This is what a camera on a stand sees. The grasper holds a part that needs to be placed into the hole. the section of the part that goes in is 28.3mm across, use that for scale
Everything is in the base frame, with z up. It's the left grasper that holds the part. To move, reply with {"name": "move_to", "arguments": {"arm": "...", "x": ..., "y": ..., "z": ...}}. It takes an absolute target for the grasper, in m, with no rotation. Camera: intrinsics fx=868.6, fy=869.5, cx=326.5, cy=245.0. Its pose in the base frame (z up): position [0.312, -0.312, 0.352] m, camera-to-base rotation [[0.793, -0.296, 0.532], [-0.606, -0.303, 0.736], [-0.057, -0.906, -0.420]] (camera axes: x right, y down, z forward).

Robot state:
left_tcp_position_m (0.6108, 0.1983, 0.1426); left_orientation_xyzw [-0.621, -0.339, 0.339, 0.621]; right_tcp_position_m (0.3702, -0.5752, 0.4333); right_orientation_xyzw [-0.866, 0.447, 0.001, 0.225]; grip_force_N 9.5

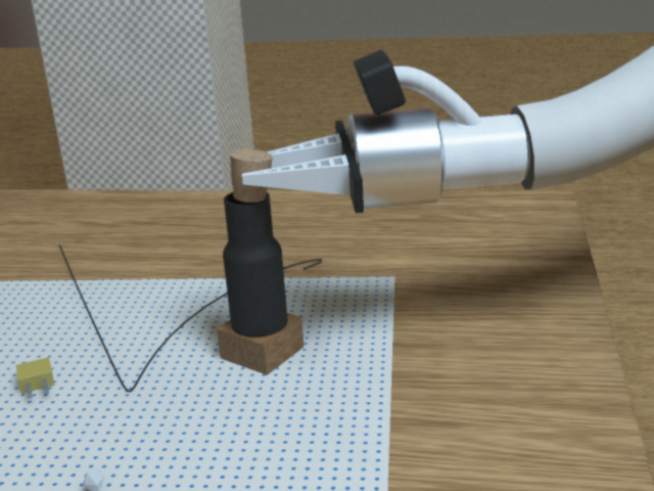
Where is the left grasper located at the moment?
(0.6108, 0.1983, 0.1426)
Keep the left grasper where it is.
{"name": "move_to", "arguments": {"arm": "left", "x": 0.6108, "y": 0.1983, "z": 0.1426}}
